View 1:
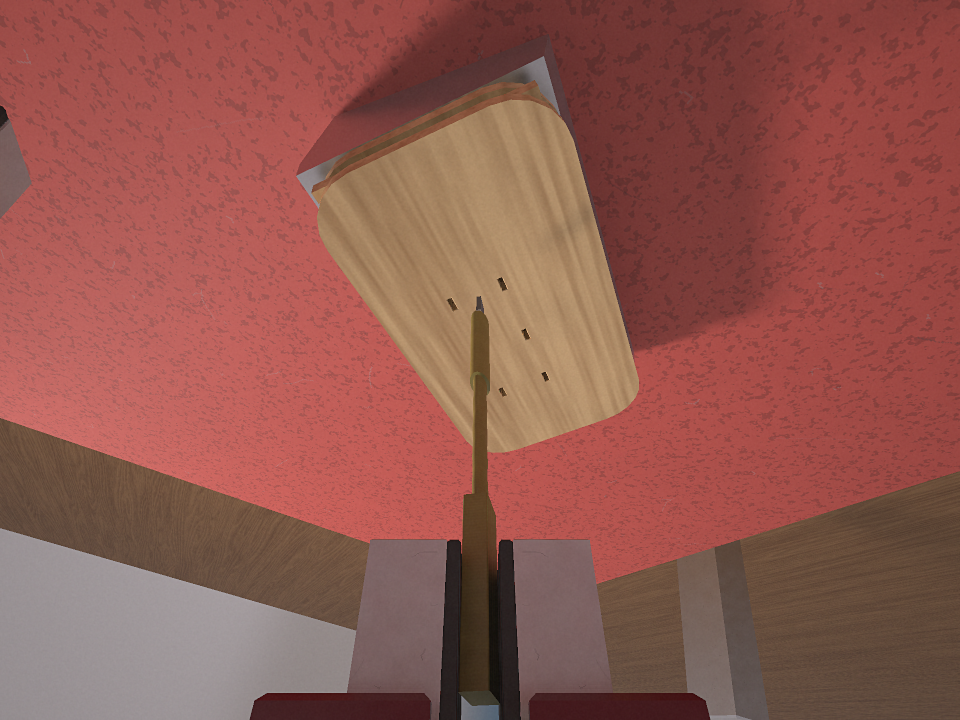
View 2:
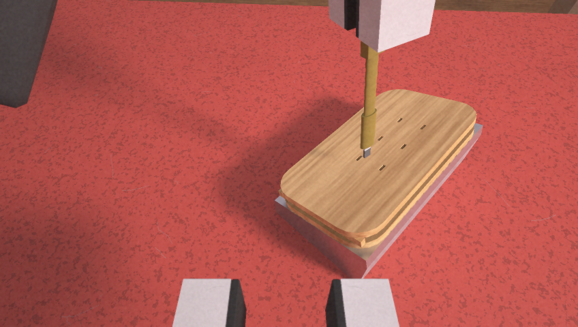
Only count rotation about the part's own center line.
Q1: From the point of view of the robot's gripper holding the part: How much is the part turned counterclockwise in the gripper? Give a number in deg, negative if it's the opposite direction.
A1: +11
